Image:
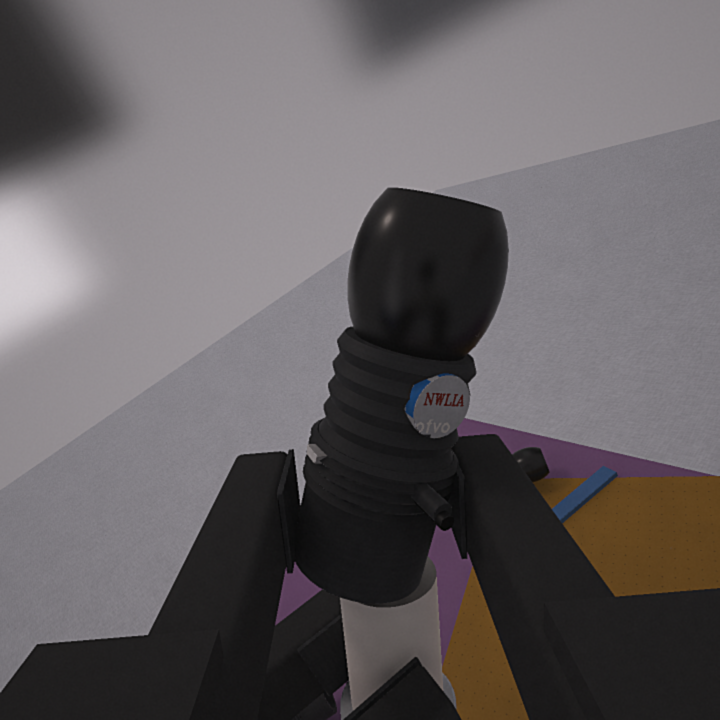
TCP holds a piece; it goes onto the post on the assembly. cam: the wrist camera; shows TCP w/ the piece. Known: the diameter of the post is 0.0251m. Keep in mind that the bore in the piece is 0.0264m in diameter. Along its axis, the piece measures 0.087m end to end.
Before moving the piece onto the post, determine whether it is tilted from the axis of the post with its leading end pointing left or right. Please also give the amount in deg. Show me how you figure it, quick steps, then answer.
Leading end at (357, 557)
50 mm back along its center line: (403, 367)
If it were straight, that would be at (337, 363)
The difference has a component of 64.9 px right
At about 4.43 px/mm, that's 64.9 / 4.43 = 14.7 mm
Its back end leans asin(14.7 / 50) = 17° that way, so its leading end points left
Answer: left, 17°
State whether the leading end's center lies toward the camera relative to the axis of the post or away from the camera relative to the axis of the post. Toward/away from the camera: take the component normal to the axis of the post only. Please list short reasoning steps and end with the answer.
Leading end at (357, 557), post at (386, 573)
Gap along the axis ≈ 6.7 mm
Pushed straight on, it lands at (359, 580)
Its miss has a component of 5.0 px toward the camera
Scale that way ≈ 2.54 px/mm
Offset = 5.0 / 2.54 = 2.0 mm
Answer: toward
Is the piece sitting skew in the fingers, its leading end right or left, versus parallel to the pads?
left
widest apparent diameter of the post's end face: 98 px
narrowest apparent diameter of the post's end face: 63 px
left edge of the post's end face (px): (338, 577)
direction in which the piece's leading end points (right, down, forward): [-0.21, 0.95, 0.24]
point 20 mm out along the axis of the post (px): (380, 502)
